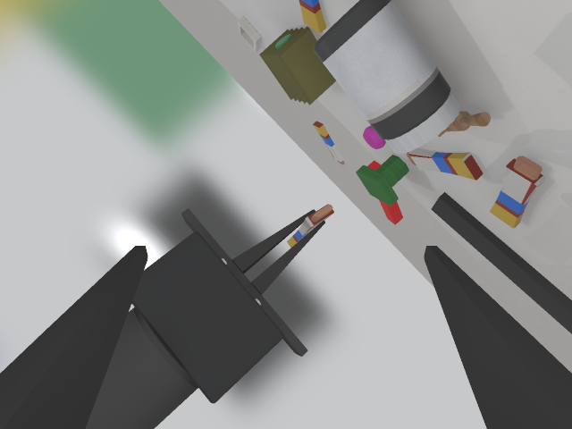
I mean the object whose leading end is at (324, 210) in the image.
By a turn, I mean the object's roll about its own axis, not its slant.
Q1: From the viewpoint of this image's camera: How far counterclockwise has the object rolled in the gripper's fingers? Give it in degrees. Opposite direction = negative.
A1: -8

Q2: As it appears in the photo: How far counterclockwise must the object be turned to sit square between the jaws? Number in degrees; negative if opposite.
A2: 8
